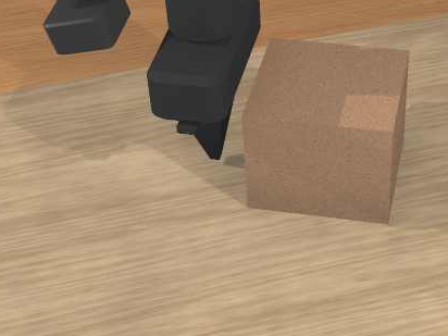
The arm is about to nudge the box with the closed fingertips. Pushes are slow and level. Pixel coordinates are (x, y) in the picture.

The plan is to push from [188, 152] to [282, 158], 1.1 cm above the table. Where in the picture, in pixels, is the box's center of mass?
[328, 129]

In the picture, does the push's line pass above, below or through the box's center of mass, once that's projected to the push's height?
Through it

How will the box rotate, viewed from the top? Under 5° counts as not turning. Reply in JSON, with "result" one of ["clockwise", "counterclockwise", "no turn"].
{"result": "no turn"}
